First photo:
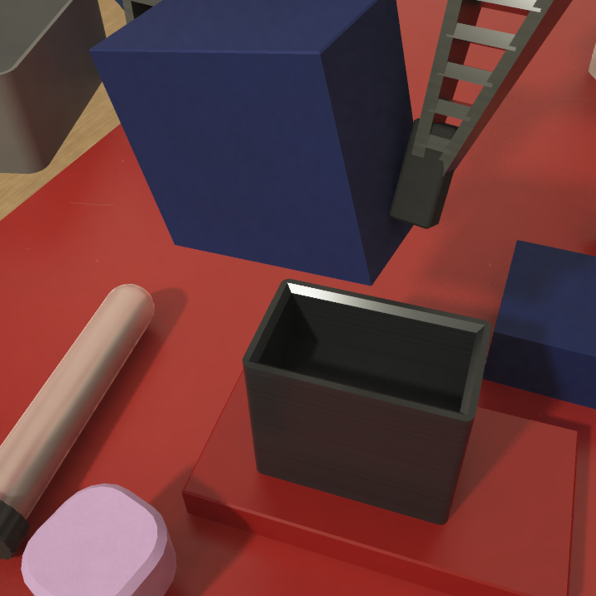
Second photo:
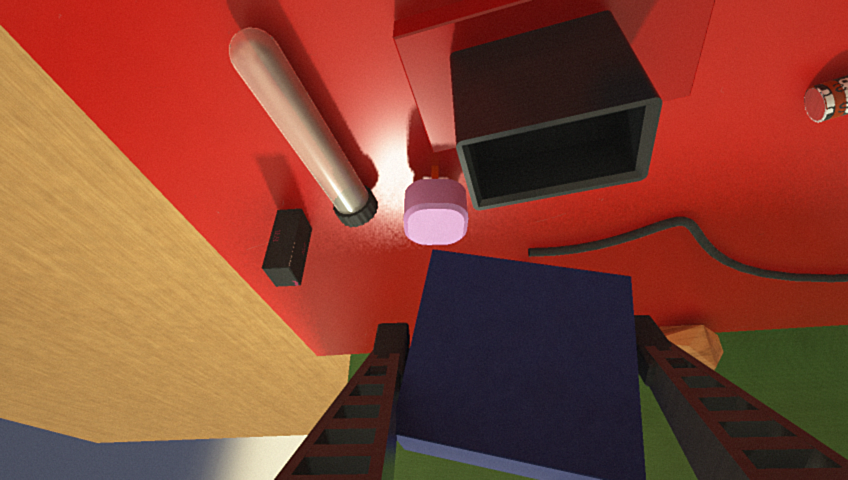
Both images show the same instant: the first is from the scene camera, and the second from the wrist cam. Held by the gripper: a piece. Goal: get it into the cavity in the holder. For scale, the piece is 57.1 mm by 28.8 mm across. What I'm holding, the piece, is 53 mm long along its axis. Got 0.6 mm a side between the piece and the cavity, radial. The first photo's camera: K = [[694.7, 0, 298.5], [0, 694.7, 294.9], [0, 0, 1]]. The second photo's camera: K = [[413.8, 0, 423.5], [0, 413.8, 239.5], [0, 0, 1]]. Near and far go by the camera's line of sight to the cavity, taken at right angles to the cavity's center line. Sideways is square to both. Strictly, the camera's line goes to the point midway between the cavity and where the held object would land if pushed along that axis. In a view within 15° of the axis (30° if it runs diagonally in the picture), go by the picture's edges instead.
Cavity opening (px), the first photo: (369, 342)
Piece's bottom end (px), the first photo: (295, 228)
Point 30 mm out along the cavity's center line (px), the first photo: (374, 267)
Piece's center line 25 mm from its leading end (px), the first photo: (269, 140)
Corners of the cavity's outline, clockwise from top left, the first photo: (291, 288), (477, 328), (460, 407), (257, 357)
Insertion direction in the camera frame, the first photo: [0.03, 0.71, 0.71]
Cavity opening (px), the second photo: (555, 162)
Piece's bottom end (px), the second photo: (521, 284)
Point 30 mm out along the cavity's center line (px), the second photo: (573, 226)
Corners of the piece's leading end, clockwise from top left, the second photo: (432, 248), (631, 275), (601, 316), (436, 290)
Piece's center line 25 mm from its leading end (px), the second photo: (515, 359)
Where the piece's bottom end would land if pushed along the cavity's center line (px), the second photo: (505, 185)
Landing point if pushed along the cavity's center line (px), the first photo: (300, 345)

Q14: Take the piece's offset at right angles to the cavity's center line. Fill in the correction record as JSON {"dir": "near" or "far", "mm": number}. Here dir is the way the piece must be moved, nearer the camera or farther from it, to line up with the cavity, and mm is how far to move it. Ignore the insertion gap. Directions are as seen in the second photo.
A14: {"dir": "near", "mm": 6}

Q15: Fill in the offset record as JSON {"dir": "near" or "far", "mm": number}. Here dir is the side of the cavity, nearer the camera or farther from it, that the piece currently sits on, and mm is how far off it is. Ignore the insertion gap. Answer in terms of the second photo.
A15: {"dir": "far", "mm": 6}

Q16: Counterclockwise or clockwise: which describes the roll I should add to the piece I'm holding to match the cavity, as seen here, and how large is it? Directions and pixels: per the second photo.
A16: Counterclockwise, 12.2°.

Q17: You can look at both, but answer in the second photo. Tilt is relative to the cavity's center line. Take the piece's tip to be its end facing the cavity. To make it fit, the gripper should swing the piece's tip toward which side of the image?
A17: Left

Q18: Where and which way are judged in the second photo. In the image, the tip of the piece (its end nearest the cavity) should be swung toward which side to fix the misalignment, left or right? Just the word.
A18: left

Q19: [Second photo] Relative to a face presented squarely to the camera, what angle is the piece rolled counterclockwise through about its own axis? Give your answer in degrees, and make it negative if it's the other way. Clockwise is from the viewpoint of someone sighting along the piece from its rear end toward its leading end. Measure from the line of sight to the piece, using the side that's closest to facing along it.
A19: -4.7

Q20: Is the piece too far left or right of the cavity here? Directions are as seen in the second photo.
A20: left
